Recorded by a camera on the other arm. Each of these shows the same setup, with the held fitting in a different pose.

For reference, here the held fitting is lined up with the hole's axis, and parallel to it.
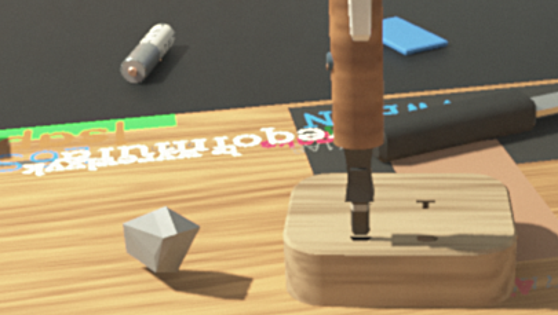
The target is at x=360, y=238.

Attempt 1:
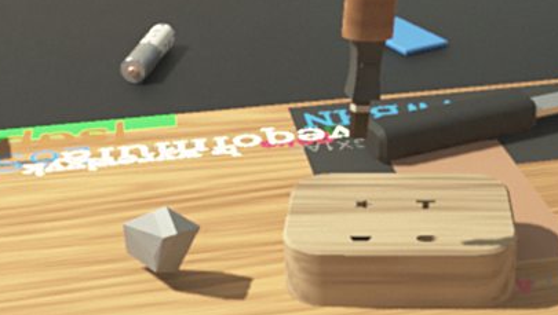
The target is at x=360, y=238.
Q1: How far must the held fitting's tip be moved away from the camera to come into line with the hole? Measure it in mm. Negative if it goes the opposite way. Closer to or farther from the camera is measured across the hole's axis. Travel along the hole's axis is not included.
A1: 0
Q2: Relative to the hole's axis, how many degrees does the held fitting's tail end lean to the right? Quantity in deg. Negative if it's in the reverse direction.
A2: 6
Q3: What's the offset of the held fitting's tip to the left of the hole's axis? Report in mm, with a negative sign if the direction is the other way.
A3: 0
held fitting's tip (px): x=358, y=137
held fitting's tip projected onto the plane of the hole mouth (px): x=360, y=238
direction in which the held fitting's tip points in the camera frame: [-0.08, 0.92, 0.39]

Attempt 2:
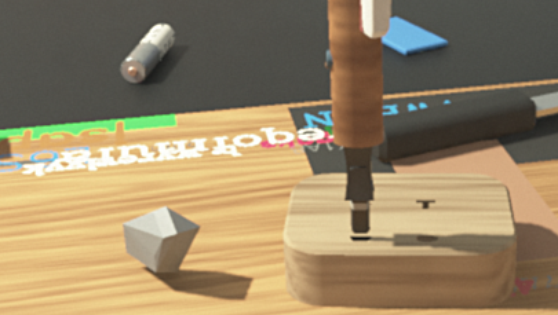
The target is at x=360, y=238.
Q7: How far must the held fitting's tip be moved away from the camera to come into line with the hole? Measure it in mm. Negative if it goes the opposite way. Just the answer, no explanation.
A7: 0
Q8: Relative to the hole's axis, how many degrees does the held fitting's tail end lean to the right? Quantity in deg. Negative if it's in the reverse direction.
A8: 0
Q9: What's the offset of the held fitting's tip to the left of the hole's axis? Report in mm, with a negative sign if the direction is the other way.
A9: 0
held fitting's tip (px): x=360, y=231
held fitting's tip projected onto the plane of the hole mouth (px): x=360, y=238
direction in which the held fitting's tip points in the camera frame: [0.02, 0.89, 0.45]

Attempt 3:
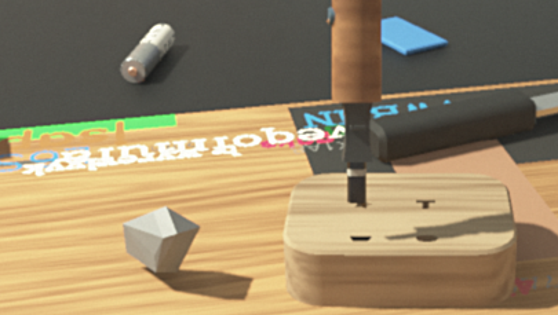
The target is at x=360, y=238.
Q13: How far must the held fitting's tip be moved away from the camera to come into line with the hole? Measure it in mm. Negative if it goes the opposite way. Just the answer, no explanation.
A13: -1
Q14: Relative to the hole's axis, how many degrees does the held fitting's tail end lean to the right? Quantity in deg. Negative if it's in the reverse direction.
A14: 1
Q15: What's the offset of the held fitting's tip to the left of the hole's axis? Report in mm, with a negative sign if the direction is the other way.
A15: 1
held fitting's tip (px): x=357, y=202
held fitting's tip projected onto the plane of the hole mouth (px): x=357, y=236
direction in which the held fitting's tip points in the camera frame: [0.00, 0.99, 0.13]

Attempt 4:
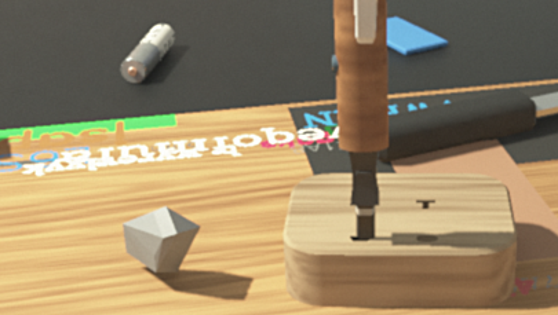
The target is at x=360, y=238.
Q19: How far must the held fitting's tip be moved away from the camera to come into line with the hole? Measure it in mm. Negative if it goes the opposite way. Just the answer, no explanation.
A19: 0
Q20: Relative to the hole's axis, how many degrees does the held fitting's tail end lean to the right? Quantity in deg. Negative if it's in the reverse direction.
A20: 0
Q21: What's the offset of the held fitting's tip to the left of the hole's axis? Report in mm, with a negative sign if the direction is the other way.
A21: -1
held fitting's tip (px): x=366, y=237
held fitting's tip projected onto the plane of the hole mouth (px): x=366, y=238
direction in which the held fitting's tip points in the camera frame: [0.02, 0.91, 0.41]

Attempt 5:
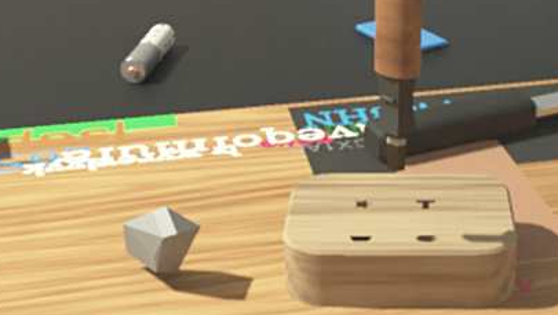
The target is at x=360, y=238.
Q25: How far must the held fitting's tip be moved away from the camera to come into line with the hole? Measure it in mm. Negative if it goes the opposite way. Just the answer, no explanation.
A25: -1
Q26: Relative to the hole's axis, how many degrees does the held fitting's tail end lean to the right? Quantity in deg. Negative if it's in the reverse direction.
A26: 2
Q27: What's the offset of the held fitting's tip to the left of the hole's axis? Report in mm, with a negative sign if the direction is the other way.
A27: -9
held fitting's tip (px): x=394, y=168
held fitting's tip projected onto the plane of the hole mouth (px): x=395, y=236
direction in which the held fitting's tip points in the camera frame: [-0.01, 0.90, 0.43]

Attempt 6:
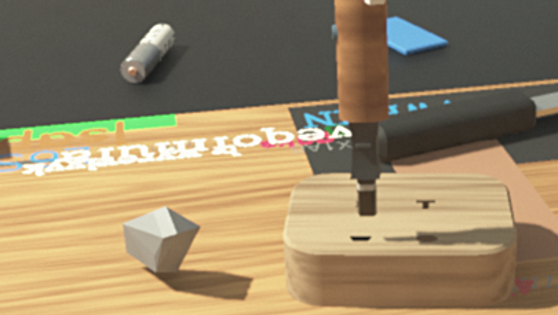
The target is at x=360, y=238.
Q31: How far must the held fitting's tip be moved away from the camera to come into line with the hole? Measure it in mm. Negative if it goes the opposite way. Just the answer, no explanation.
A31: 0
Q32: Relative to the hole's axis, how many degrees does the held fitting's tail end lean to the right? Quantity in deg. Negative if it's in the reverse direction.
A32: -1
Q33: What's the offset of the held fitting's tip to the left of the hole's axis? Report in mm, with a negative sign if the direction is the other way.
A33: -2
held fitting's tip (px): x=367, y=215
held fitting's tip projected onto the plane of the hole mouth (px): x=367, y=238
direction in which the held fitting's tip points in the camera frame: [0.03, 0.95, 0.32]

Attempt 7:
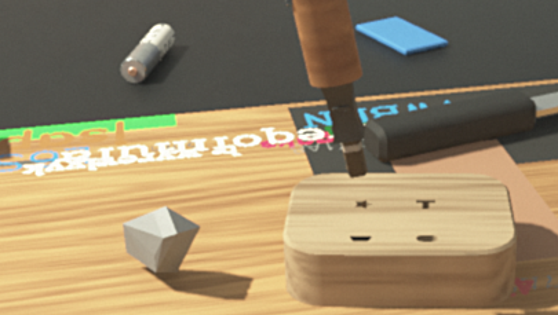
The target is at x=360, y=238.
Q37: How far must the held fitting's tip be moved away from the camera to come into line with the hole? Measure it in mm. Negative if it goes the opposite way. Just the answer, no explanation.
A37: 8
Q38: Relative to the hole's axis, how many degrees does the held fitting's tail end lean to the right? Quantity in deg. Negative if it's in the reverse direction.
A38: -10
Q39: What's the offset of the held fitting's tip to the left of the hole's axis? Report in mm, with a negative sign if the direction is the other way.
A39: 0
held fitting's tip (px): x=358, y=175
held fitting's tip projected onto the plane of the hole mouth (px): x=359, y=253
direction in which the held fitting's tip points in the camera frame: [0.19, 0.87, 0.46]
